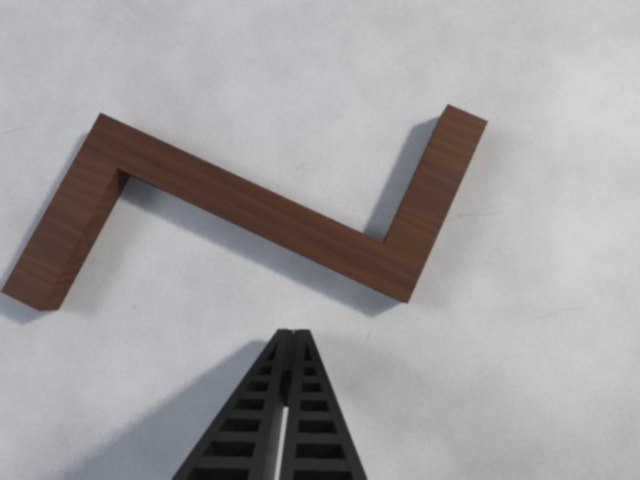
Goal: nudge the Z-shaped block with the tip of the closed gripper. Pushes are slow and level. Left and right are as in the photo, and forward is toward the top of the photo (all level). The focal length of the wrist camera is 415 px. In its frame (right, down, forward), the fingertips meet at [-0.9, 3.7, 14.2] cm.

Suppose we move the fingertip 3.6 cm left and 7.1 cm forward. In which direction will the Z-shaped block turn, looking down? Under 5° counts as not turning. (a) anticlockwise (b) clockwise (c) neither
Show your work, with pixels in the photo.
The push goes from [294, 346] to [196, 145].
In the photo, it goes mostly up.
The center of mass is at [251, 207].
The push's line passes left of the center of mass.
Pushing up, left of the center of mass, turns it clockwise.
Answer: b

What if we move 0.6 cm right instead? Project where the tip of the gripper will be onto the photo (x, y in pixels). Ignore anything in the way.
[310, 346]

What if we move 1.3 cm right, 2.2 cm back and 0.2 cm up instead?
[333, 417]

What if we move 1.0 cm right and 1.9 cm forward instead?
[324, 290]
